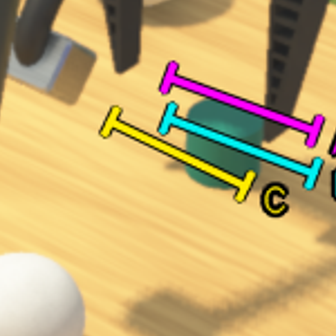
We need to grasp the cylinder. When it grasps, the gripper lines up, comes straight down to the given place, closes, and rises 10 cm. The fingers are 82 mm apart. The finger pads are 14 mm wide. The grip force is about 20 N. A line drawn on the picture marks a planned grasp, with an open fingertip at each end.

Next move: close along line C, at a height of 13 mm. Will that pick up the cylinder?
No.
